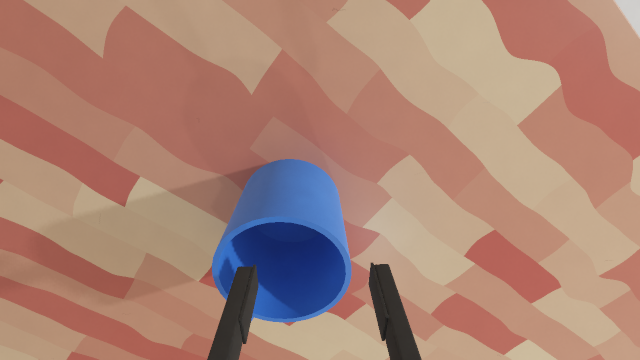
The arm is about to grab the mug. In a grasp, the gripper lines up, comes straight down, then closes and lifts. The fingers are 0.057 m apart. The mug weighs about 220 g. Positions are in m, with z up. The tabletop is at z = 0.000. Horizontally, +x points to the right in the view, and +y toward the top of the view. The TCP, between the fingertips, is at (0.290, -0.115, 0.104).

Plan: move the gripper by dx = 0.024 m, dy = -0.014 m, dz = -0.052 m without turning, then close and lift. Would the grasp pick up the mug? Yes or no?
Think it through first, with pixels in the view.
Open fingertips: (307, 235) and (388, 233)
Their height above the table: 0.052 m
Way in: clear.
The fingers overlap it by 0.032 m from their tips.
Width at the pads: 0.004 m
Once gripped, the pads press on it about 10° from head-on.
Weight: about 220 g
Center of mass: (284, 233), 0.043 m horizontally from the middle of where it's gripped
The pads can hold that.
Answer: Yes

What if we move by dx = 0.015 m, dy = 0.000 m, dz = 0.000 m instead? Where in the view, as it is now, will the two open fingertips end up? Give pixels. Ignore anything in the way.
(287, 274) and (398, 272)

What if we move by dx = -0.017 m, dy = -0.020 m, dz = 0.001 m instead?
(228, 305) and (335, 303)

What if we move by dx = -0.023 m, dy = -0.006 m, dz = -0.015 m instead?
(221, 265) and (322, 263)

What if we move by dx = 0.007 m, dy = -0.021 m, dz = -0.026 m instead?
(279, 269) and (371, 268)
